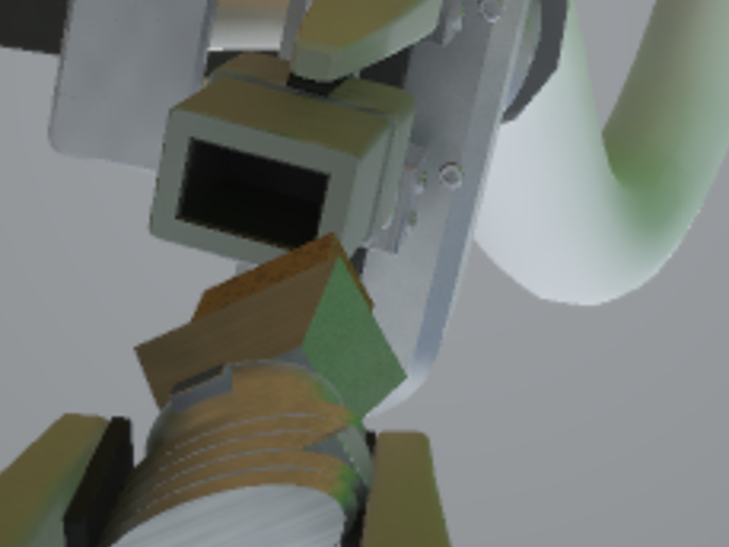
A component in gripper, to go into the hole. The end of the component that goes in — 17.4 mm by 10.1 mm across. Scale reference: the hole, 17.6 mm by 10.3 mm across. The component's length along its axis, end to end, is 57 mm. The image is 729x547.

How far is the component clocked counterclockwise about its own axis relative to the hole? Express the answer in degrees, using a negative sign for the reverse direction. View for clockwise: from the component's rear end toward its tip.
39
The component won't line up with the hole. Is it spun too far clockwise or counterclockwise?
It's spun 39° too far counterclockwise.
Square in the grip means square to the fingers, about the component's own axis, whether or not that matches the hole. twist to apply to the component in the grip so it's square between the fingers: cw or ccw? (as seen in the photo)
cw
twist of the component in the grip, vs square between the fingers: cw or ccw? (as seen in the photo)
ccw
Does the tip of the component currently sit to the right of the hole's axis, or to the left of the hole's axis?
Right
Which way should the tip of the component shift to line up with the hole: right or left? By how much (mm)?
Left, 7.4 mm
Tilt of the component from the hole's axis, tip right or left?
Left
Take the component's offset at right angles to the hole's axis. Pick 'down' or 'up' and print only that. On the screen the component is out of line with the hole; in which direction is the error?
down
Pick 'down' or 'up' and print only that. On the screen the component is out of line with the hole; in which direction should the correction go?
up
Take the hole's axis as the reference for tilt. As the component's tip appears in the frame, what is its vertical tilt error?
Tip tilted up
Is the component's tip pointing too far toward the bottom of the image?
No
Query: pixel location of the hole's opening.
(251, 197)
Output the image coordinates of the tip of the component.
(290, 289)
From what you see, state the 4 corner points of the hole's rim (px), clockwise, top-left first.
(192, 140), (326, 176), (310, 252), (179, 216)
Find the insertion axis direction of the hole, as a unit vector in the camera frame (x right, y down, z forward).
[0.15, -0.16, 0.98]
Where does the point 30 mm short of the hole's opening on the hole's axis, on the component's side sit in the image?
(176, 269)
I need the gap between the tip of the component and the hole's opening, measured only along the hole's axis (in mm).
10.1 mm
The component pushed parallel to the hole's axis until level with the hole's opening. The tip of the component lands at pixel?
(309, 263)
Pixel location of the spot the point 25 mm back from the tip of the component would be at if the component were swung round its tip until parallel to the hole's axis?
(233, 367)
